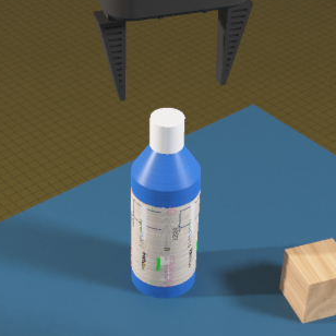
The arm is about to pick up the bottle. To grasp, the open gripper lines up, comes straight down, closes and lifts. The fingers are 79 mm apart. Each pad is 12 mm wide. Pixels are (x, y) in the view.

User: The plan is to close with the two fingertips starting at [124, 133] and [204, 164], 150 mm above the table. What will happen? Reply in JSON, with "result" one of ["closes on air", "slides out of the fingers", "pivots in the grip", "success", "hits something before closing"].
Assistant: {"result": "success"}
